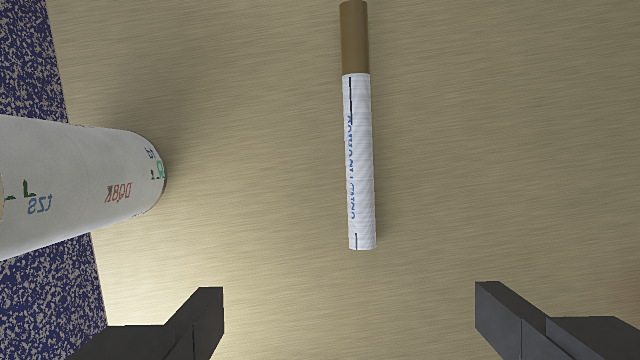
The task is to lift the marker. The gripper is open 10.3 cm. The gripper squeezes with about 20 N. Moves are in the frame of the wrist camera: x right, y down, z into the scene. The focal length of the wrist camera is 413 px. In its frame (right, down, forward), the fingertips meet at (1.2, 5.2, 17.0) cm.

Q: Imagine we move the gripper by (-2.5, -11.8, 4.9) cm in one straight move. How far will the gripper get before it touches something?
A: All the way

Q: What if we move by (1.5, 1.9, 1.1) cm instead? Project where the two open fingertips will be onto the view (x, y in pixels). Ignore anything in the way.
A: (264, 343) and (499, 339)

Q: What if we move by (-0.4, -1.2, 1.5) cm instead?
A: (223, 271) and (453, 266)

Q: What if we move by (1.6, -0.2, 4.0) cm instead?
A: (273, 280) and (476, 276)

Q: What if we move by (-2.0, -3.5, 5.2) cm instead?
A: (209, 214) and (400, 210)

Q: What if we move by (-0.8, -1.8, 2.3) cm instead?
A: (217, 254) and (438, 250)

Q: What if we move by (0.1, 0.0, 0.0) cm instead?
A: (227, 309) and (478, 304)

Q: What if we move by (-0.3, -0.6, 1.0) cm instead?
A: (223, 288) and (459, 284)
